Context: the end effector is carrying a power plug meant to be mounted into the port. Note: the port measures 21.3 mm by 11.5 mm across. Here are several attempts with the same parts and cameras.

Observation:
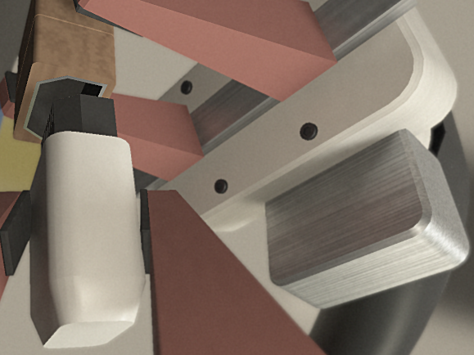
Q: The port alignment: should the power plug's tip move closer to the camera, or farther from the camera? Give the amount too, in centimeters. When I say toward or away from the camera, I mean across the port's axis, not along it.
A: 0.1 cm farther

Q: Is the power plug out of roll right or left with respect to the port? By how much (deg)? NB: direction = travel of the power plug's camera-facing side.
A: 2° left
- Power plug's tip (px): (73, 126)
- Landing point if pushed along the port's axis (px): (73, 109)
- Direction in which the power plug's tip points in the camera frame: [-0.12, -0.91, 0.41]

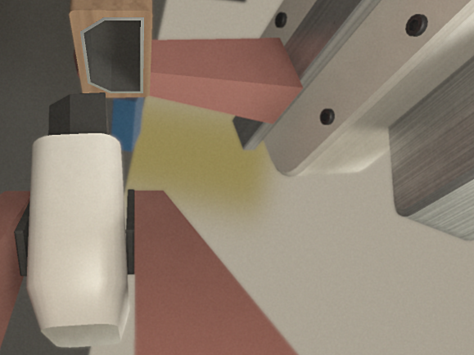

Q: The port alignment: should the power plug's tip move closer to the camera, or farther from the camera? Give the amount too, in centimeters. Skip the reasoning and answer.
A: 0.1 cm closer

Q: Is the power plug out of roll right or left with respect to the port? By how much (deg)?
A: 0°
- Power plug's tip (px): (82, 125)
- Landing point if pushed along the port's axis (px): (85, 60)
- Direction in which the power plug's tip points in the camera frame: [-0.07, -0.91, 0.40]

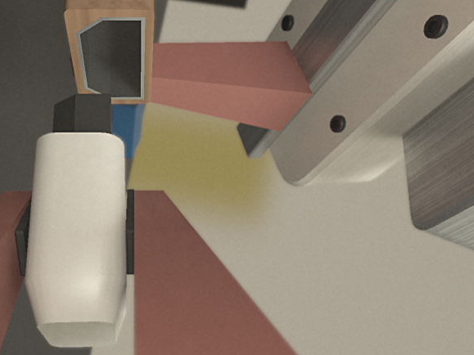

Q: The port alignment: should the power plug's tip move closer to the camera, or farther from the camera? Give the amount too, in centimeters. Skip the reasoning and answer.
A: 0.7 cm closer

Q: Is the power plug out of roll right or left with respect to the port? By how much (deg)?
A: 2° right
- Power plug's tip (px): (85, 126)
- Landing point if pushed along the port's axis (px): (87, 83)
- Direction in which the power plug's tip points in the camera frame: [-0.04, -0.90, 0.43]

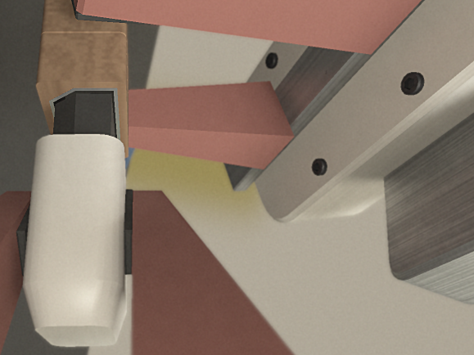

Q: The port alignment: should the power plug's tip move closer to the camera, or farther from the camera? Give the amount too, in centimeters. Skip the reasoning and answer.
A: 0.0 cm

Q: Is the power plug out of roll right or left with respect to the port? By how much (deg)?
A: 0°
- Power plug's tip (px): (87, 125)
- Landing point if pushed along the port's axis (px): (87, 125)
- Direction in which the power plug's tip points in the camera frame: [-0.02, -0.92, 0.40]

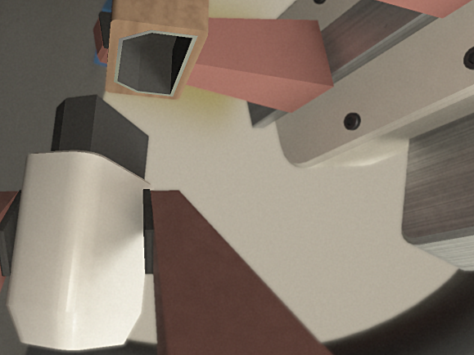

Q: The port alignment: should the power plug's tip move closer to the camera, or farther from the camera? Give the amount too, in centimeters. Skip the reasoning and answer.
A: 0.4 cm closer

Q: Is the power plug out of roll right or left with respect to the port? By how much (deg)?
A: 33° left
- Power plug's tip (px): (101, 118)
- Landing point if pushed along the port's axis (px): (105, 73)
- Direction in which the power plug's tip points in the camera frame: [0.10, -0.98, 0.15]

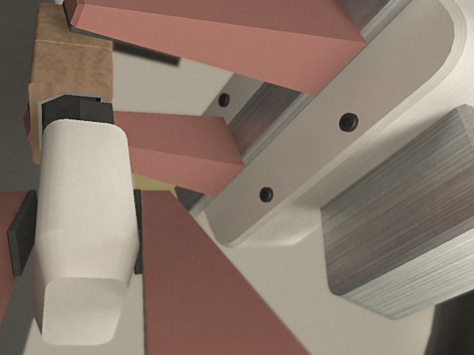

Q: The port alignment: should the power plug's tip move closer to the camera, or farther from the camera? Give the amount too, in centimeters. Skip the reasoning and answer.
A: 0.0 cm

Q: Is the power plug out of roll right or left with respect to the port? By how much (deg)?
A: 2° right
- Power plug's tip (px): (80, 140)
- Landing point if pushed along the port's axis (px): (80, 131)
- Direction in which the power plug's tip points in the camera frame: [-0.10, -0.75, 0.65]

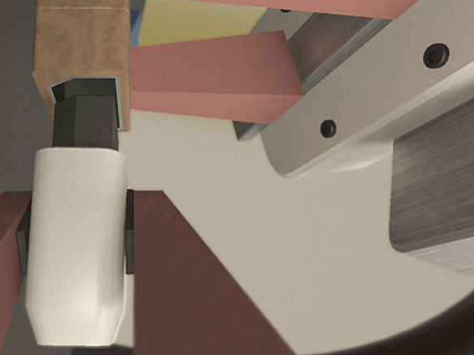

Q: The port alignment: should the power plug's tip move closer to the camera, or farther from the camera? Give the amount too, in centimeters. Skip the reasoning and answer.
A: 0.2 cm closer

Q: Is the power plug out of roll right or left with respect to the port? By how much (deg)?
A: 0°
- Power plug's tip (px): (89, 119)
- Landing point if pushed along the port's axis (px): (89, 110)
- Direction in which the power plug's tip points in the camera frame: [0.01, -0.98, 0.21]

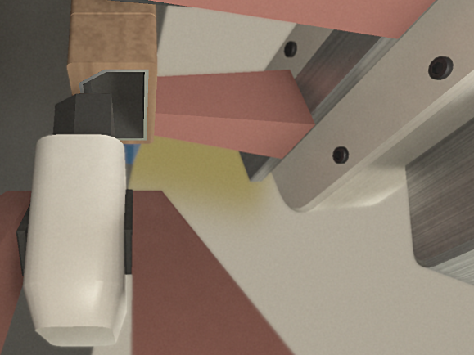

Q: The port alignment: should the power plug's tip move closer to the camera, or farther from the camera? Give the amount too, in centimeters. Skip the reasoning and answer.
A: 0.3 cm closer

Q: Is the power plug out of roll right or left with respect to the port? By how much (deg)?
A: 0°
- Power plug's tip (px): (87, 125)
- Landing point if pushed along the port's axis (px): (88, 114)
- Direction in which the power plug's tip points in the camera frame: [-0.02, -0.92, 0.39]
